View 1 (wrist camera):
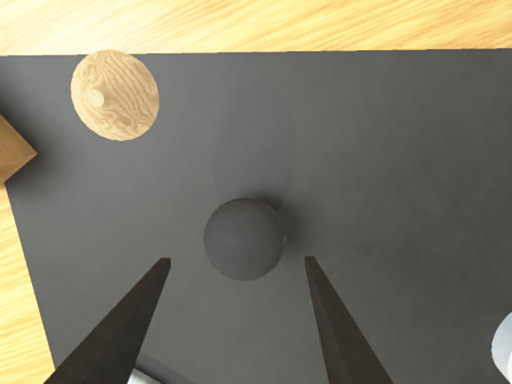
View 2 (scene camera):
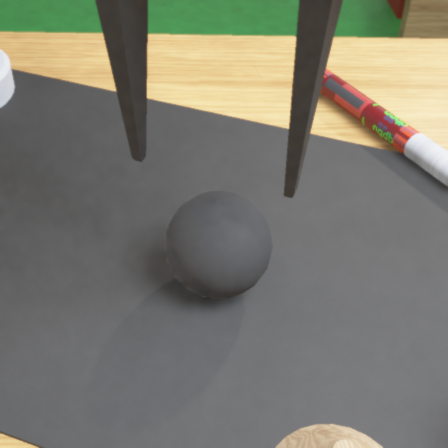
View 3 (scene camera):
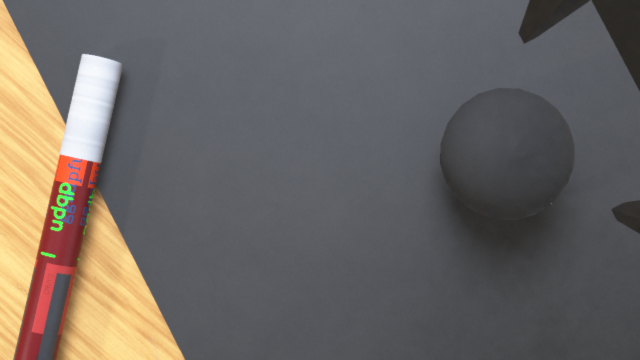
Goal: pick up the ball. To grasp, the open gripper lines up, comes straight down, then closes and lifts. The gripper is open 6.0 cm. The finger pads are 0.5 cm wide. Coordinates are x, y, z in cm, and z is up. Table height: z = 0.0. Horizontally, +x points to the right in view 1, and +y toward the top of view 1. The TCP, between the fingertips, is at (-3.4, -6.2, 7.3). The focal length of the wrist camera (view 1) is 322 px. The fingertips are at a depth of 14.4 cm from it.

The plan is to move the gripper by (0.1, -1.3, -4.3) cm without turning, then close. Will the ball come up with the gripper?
Yes

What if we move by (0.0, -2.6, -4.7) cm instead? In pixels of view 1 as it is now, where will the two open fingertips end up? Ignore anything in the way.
(193, 259) and (292, 258)

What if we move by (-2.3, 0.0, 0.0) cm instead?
(119, 261) and (253, 259)
